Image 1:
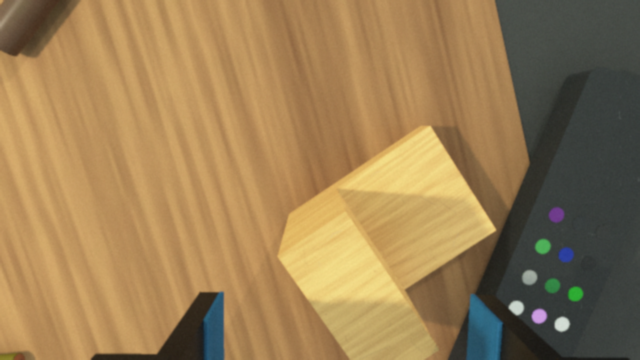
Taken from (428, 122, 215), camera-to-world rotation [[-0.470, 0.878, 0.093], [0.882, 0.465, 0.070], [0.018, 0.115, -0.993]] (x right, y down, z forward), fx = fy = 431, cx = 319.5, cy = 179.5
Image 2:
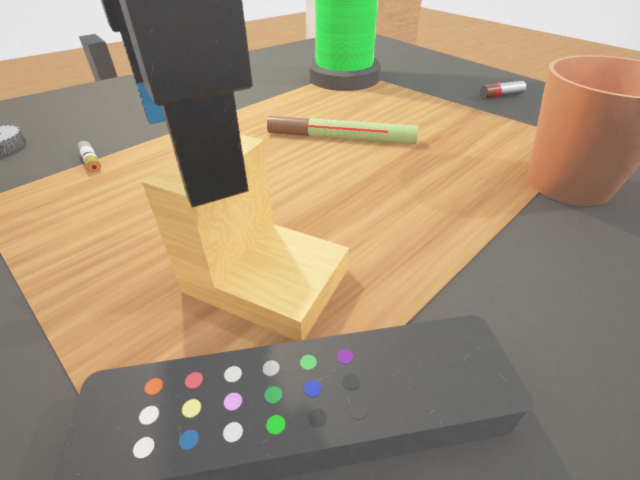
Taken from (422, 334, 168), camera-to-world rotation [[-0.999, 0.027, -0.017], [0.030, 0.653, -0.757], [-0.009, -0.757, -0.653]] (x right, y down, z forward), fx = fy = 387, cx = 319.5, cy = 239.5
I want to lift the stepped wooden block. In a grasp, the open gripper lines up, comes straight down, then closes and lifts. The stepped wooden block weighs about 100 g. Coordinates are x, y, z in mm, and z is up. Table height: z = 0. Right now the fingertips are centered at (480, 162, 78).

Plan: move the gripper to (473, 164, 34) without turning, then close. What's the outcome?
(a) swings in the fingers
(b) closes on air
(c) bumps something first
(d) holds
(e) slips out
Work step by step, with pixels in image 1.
Open fingertips: (255, 267) and (442, 270)
Their height above the table: 34 mm
Way in: clear.
The fingers overlap it by 40 mm from their tips.
Width at the pads: 48 mm
Once gripped, the pads press on it head-on.
Weight: about 100 g
Center of mass: (371, 247), 12 mm horizontally from the middle of where it's gripped
The pads can hold that.
Answer: d

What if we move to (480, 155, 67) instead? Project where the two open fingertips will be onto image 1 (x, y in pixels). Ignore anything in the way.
(212, 302) and (439, 304)

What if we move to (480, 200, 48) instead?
(322, 333) and (520, 334)

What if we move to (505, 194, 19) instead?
(285, 343) and (454, 345)

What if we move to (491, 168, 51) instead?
(238, 324) and (442, 326)

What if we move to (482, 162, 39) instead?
(240, 286) and (432, 289)

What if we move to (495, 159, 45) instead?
(217, 316) and (414, 318)

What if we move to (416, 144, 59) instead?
(270, 127) and (495, 131)

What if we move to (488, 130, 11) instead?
(184, 247) and (351, 249)
